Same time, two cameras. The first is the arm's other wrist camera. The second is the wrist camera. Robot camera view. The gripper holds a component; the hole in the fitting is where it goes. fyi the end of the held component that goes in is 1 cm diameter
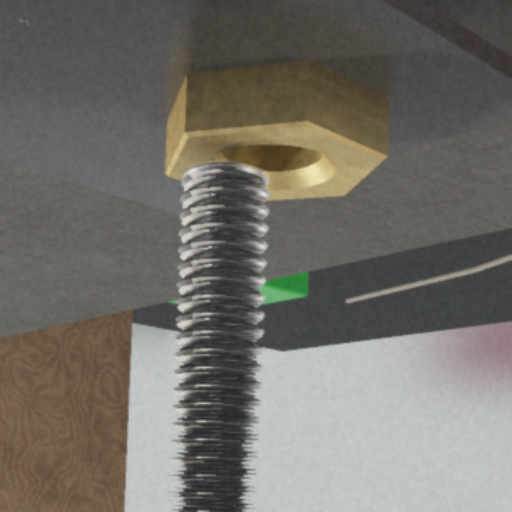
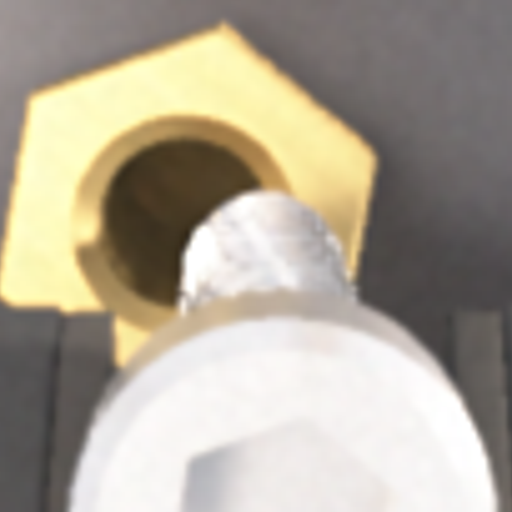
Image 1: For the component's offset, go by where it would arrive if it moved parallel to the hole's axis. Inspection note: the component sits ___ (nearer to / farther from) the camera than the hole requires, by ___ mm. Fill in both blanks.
Nearer to, 2.7 mm
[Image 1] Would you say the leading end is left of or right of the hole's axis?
Left
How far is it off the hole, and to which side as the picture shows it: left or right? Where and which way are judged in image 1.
5.1 mm to the left
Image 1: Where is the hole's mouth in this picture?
(272, 168)
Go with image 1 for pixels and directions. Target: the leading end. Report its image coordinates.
(225, 174)
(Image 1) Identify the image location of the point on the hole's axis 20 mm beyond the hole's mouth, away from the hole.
(265, 344)
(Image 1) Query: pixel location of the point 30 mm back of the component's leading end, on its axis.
(215, 445)
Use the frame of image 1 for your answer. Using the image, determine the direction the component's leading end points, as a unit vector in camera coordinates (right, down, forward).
[0.04, -1.00, 0.01]
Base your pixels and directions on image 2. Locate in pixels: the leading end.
(266, 268)
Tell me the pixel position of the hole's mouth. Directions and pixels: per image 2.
(184, 227)
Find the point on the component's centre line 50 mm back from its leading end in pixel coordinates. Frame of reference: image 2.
(277, 440)
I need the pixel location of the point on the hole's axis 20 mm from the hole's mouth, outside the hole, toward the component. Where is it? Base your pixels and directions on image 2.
(175, 273)
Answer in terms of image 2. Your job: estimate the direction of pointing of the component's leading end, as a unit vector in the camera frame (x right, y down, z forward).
[-0.01, -0.10, 1.00]
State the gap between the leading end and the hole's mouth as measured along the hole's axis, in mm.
1.7 mm
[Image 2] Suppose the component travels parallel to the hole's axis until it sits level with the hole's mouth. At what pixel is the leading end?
(266, 264)
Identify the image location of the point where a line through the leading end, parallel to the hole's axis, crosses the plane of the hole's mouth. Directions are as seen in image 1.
(226, 158)
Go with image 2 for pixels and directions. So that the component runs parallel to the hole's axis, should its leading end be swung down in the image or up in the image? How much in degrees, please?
0°
